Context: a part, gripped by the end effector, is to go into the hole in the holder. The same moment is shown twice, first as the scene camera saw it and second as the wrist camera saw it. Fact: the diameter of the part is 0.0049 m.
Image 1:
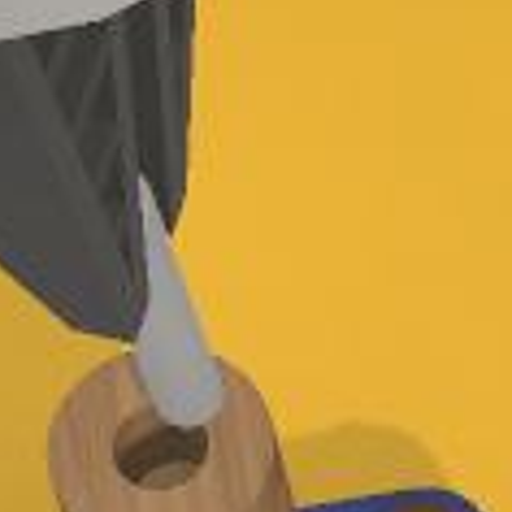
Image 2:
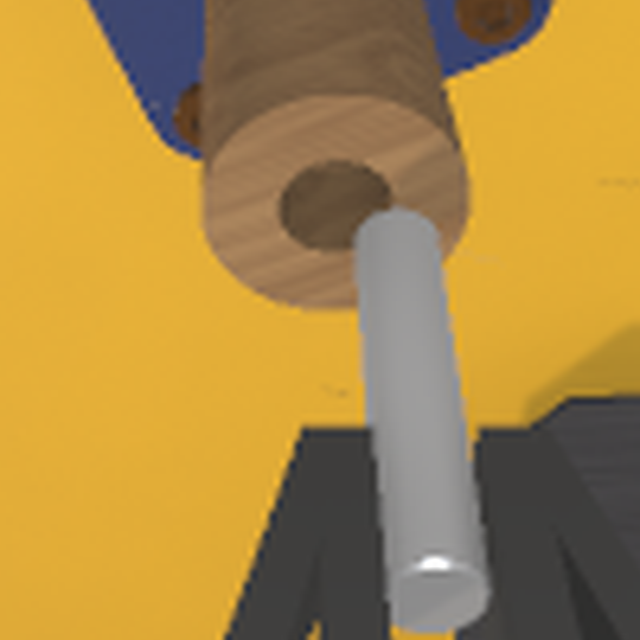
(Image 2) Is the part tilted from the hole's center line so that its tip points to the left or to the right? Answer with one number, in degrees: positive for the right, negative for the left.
2
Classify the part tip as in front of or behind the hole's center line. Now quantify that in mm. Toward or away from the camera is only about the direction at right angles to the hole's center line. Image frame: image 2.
behind, 1.9 mm
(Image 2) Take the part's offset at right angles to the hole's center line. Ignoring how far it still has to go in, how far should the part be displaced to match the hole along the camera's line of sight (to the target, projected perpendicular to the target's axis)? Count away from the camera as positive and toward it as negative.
-1.9 mm
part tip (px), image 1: [189, 396]
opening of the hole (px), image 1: [160, 446]
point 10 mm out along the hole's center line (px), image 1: [140, 383]
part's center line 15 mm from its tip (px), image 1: [154, 305]
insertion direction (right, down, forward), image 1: [-0.02, 0.42, 0.91]
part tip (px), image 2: [396, 240]
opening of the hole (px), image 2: [336, 207]
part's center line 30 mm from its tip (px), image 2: [432, 581]
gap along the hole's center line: 1.8 mm
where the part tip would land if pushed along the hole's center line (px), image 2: [393, 224]
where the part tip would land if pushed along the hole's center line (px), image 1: [193, 408]
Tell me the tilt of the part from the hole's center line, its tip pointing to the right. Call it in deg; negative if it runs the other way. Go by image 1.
2
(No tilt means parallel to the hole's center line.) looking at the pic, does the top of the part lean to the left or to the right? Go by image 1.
left
